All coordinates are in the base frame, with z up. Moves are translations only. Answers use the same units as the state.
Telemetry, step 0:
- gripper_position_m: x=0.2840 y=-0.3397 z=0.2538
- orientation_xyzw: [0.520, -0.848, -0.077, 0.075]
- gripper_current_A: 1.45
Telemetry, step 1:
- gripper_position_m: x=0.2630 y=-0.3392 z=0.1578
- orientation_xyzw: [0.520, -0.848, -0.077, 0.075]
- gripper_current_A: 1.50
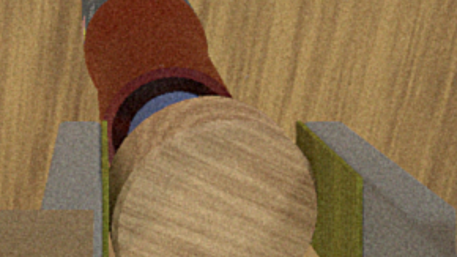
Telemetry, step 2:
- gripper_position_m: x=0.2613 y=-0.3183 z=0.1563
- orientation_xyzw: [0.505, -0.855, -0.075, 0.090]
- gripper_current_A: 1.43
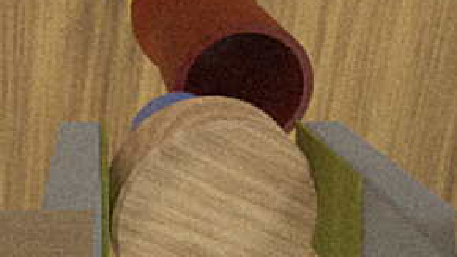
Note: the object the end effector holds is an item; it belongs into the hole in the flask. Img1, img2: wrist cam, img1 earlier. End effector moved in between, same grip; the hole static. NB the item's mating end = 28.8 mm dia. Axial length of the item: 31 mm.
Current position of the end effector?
x=0.2613 y=-0.3183 z=0.1563
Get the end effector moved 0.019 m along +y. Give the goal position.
x=0.2613 y=-0.2993 z=0.1563
